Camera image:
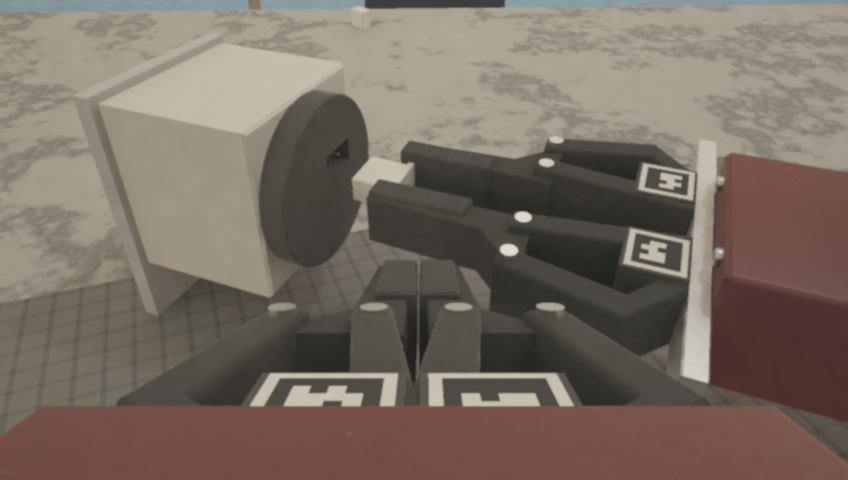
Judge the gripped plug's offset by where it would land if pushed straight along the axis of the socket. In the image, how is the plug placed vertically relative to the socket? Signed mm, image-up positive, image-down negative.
-4 mm

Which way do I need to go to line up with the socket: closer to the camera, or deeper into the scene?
Deeper into the scene.

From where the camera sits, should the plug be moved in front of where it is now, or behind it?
behind
